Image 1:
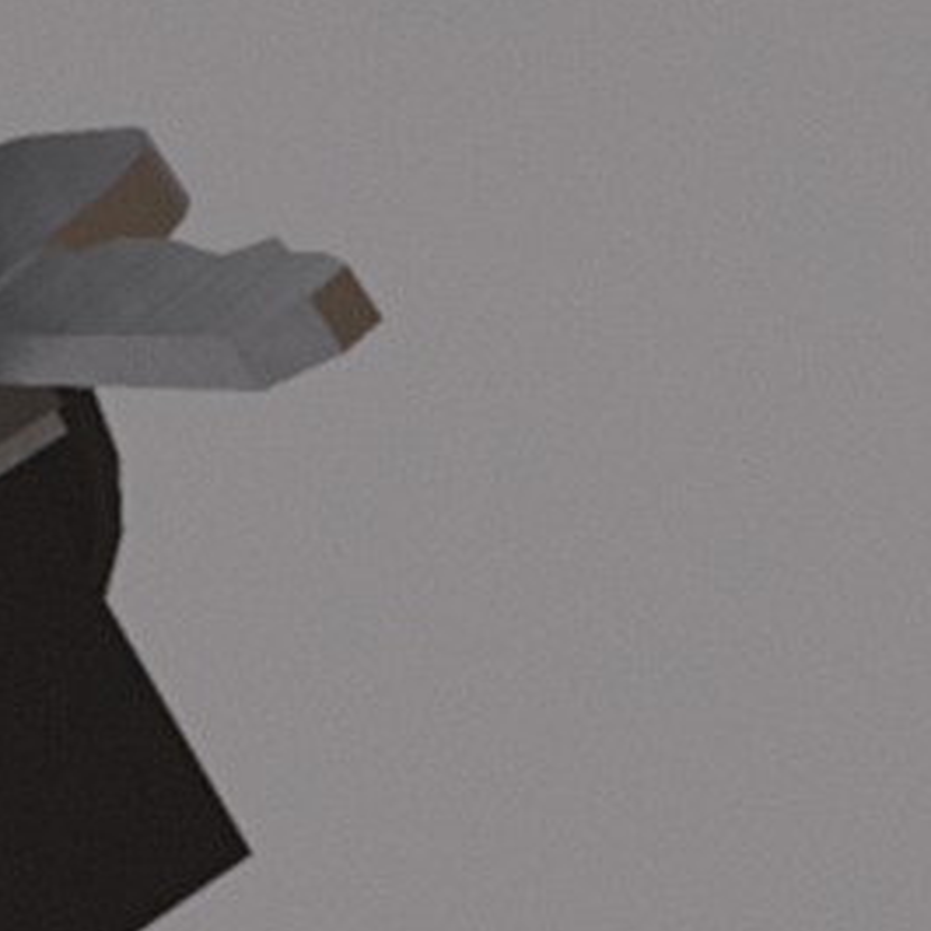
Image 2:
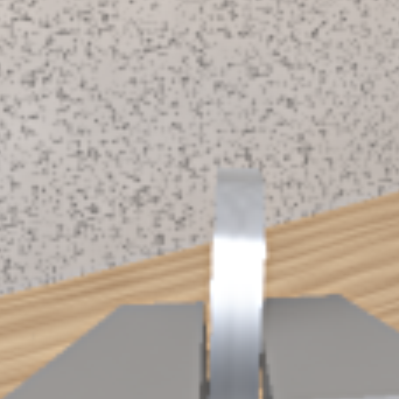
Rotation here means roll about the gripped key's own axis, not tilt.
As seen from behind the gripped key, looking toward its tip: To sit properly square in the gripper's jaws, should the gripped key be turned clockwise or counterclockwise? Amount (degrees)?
Counterclockwise, 5 degrees
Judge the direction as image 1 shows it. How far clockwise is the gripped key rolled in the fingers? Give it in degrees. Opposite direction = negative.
-5
